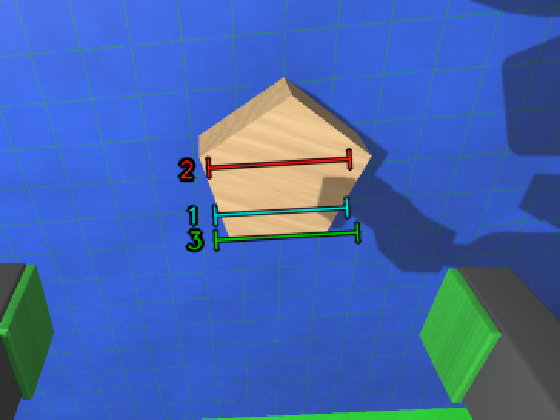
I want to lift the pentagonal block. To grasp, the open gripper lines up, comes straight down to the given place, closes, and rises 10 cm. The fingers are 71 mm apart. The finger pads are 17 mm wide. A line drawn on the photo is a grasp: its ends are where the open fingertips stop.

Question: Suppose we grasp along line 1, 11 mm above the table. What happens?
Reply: It's held firmly, and lifts cleanly.
